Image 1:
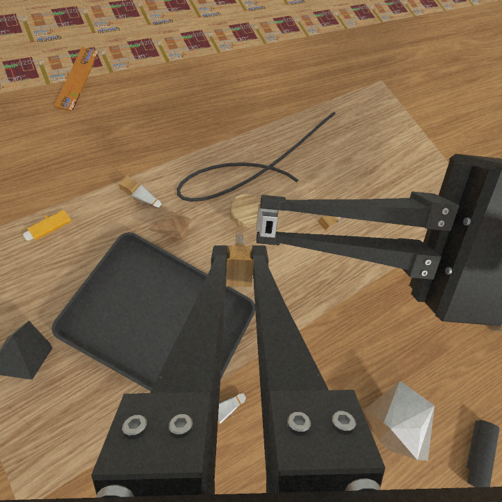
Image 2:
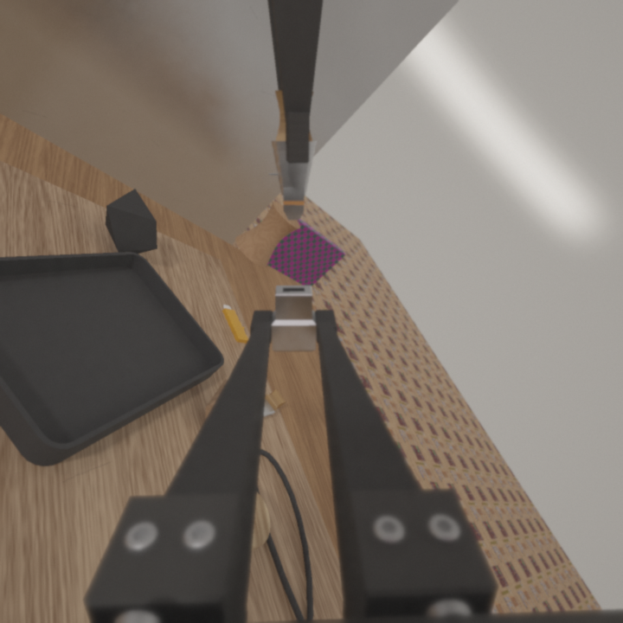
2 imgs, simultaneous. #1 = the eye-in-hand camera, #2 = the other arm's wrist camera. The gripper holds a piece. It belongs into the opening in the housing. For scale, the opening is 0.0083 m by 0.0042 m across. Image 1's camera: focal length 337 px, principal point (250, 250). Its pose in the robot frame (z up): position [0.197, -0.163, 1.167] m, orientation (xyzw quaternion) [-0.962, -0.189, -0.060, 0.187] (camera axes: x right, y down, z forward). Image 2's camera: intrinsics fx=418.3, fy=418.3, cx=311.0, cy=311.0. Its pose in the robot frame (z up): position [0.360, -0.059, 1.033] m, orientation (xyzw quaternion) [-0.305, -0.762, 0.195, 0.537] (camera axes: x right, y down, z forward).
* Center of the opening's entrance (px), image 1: (269, 227)
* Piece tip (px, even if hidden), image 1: (239, 237)
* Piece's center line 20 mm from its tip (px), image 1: (239, 251)
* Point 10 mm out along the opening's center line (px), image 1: (270, 232)
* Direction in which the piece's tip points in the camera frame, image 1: [-0.04, -0.39, 0.92]
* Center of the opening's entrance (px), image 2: (293, 289)
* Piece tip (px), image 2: (293, 219)
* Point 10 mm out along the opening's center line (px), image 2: (293, 264)
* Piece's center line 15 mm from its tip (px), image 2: (293, 180)
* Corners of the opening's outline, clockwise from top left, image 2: (282, 287), (304, 287), (304, 291), (282, 291)
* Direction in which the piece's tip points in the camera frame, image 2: [-0.02, 0.91, 0.41]
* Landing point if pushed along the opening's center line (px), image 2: (293, 273)
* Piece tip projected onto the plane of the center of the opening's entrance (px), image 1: (239, 224)
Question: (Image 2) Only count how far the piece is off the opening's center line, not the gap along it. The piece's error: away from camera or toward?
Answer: Away from the camera.
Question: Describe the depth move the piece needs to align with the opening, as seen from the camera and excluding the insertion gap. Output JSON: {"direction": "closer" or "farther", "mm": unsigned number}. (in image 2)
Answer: {"direction": "closer", "mm": 19.0}
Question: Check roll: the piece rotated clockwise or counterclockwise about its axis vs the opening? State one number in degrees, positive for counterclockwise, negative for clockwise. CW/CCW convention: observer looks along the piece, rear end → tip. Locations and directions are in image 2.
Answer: 2
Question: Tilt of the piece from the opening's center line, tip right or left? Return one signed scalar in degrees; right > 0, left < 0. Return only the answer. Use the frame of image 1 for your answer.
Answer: 0
